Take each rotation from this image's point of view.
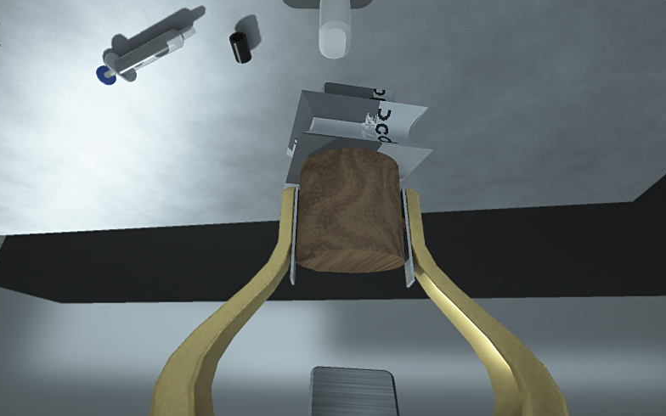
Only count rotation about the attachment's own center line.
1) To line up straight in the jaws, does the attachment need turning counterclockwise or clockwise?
counterclockwise
